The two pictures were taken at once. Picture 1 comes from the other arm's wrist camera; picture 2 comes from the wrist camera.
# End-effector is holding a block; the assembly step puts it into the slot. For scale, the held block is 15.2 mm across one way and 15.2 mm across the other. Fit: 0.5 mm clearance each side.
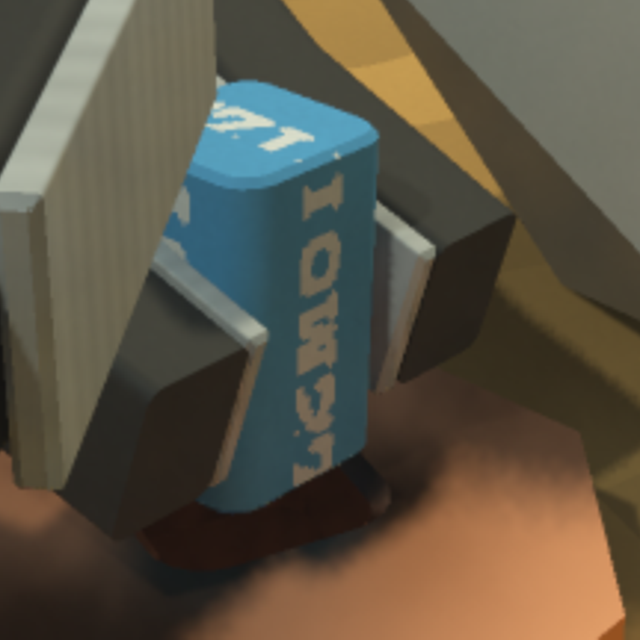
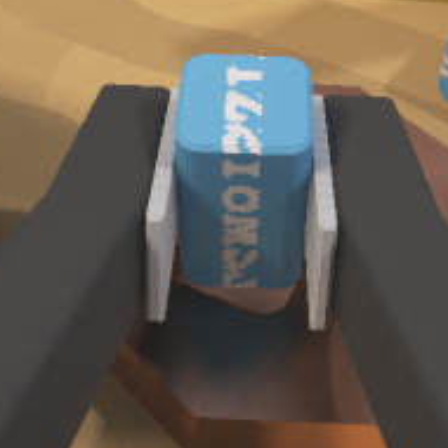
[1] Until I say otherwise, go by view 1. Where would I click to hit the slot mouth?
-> (241, 480)

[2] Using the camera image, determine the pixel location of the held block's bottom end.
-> (237, 450)

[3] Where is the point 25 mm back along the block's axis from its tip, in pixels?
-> (246, 137)

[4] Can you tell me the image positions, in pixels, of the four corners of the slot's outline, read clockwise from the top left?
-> (98, 454), (295, 400), (388, 507), (181, 569)

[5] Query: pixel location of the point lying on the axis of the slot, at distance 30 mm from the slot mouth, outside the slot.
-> (251, 113)

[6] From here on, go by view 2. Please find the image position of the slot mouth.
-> (244, 243)

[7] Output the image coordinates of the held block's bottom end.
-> (242, 238)

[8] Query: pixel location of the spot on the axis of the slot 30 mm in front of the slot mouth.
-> (260, 72)

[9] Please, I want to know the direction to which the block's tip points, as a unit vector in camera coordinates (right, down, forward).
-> [0.00, 0.78, 0.63]

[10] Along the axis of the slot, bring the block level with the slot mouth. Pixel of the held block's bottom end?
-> (241, 248)

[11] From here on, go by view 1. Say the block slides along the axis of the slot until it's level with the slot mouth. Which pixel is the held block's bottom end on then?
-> (236, 474)

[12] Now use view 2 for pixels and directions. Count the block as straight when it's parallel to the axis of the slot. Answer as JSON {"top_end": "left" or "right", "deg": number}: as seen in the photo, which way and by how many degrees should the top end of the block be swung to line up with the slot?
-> {"top_end": "right", "deg": 3}

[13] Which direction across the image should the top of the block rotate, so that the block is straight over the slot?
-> Right

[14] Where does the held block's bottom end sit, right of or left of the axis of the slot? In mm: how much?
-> 0 mm

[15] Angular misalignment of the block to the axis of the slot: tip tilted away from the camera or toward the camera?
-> away

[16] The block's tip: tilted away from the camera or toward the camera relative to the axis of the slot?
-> away

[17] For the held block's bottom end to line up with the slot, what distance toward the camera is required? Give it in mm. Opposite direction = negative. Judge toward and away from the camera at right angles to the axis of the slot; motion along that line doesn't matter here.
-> -1

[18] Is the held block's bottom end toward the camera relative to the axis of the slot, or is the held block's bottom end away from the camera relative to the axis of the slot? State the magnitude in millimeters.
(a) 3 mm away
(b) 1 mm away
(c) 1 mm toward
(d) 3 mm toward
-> c

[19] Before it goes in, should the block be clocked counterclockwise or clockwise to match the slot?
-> clockwise

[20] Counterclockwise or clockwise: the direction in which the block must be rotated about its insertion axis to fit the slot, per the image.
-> clockwise
